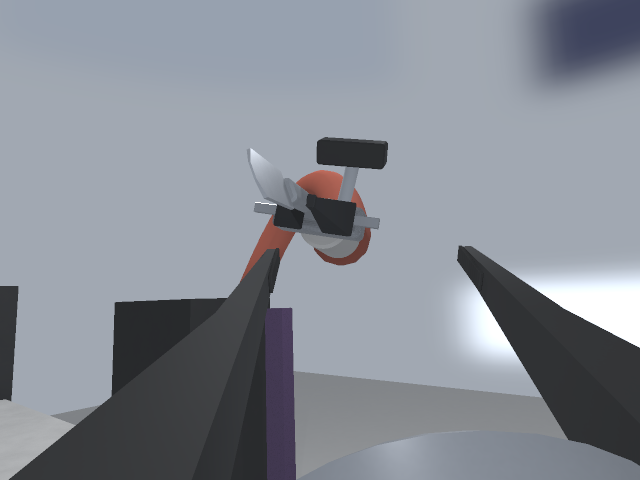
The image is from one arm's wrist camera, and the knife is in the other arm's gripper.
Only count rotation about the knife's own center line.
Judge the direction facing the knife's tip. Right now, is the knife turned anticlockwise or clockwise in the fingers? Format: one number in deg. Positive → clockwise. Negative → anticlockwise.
-28
